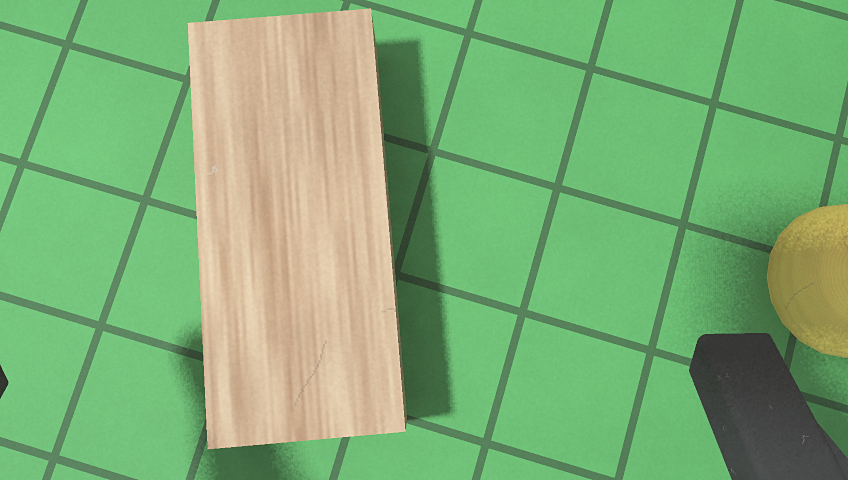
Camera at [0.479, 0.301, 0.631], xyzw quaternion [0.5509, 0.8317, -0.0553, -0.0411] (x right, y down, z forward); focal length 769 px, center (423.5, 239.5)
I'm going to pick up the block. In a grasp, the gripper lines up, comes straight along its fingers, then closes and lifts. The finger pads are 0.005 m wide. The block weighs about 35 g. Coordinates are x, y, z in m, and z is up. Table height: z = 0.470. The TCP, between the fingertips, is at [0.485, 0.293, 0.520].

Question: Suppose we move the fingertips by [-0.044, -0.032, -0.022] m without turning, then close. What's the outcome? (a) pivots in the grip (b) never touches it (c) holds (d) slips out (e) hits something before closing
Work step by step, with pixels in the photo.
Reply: Open fingertips: [20, 64] and [566, 57]
Their height above the table: 0.028 m
Way in: clear.
Between the pads: nothing. They close 0.006 m short of it.
Answer: b
